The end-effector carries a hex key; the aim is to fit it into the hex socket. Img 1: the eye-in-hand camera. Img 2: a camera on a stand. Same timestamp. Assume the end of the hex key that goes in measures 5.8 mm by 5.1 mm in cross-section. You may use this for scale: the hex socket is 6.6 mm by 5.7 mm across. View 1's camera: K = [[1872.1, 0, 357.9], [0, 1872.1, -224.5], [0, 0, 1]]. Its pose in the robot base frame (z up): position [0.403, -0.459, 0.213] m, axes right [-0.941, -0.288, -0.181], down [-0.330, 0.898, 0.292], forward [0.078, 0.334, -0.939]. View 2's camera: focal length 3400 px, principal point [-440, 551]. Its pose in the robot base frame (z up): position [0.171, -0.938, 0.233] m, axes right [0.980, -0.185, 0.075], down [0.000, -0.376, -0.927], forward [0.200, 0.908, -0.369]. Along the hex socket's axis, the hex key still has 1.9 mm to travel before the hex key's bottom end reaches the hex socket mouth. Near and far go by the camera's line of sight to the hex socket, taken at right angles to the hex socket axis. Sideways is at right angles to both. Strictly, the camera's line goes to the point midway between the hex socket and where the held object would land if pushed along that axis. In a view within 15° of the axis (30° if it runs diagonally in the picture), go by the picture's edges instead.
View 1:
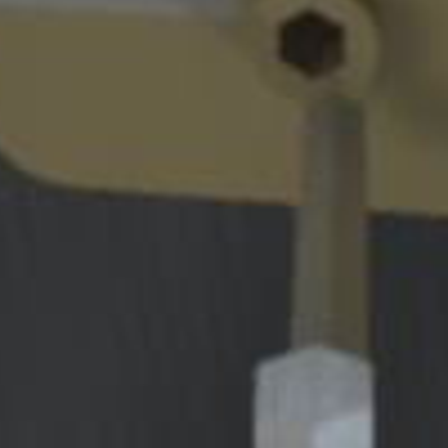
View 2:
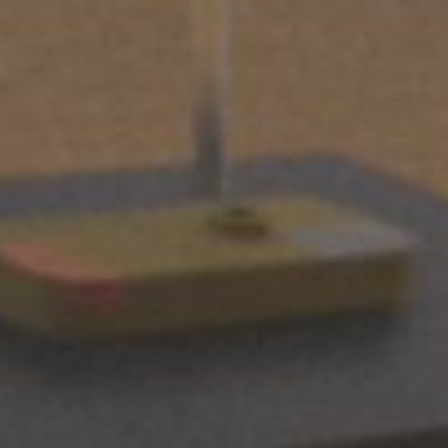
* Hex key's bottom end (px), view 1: [335, 120]
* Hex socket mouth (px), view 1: [311, 44]
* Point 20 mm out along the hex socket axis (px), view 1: [256, 160]
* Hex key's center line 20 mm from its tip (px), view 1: [332, 253]
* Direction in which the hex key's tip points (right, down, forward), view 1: [0.00, -0.31, 0.95]
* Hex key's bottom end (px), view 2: [211, 194]
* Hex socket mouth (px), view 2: [240, 212]
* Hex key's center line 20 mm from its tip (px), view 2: [210, 88]
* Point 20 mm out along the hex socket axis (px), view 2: [257, 103]
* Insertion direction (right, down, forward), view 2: [-0.08, 0.93, 0.37]
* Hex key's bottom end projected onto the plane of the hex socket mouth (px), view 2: [209, 204]
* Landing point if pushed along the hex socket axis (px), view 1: [339, 110]

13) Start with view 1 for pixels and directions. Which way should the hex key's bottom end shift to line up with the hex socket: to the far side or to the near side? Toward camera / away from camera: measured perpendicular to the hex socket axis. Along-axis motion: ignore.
Near side

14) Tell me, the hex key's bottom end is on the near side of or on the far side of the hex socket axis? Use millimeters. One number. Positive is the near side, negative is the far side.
-5

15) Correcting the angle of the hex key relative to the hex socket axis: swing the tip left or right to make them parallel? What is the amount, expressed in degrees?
10° right

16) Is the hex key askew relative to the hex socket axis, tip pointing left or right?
Left

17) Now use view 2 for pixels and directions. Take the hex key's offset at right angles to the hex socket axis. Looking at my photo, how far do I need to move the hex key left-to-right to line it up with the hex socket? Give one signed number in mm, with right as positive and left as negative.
+6 mm

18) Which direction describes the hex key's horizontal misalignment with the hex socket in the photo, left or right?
Left

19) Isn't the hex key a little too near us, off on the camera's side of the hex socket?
No

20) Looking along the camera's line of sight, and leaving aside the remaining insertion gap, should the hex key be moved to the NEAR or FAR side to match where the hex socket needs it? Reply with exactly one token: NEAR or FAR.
NEAR
